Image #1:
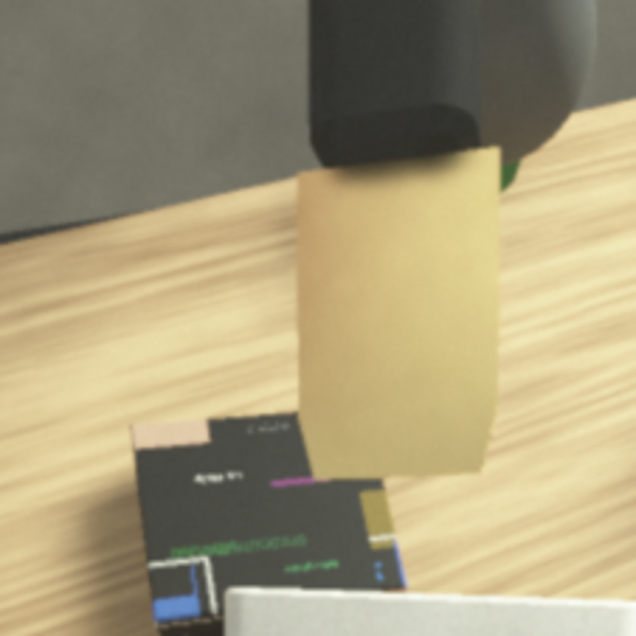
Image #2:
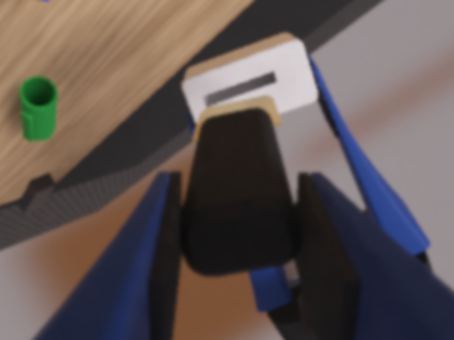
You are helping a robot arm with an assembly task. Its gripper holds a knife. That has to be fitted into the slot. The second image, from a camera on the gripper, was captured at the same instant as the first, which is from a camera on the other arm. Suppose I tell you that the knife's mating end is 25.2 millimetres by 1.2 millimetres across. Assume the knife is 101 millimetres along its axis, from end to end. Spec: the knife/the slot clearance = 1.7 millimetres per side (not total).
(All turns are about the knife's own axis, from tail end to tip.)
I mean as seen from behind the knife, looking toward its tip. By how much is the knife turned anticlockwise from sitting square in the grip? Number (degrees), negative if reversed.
+13.5
